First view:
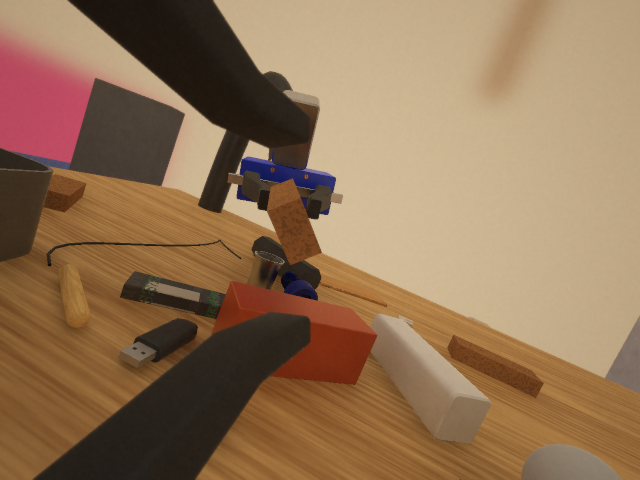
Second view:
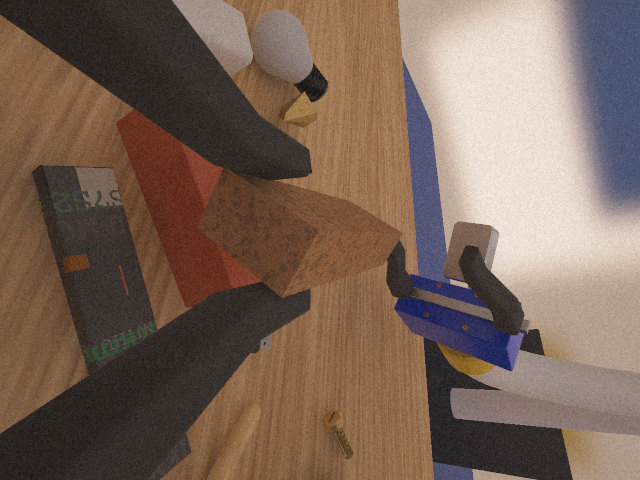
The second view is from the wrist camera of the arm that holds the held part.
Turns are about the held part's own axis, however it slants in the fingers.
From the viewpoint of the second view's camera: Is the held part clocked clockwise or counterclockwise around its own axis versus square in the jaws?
clockwise

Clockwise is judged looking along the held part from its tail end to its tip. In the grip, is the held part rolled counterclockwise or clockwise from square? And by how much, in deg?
31.9° clockwise

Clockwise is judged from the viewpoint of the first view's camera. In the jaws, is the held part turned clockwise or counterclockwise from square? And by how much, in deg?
31.9° counterclockwise

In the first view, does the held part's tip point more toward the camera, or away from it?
toward
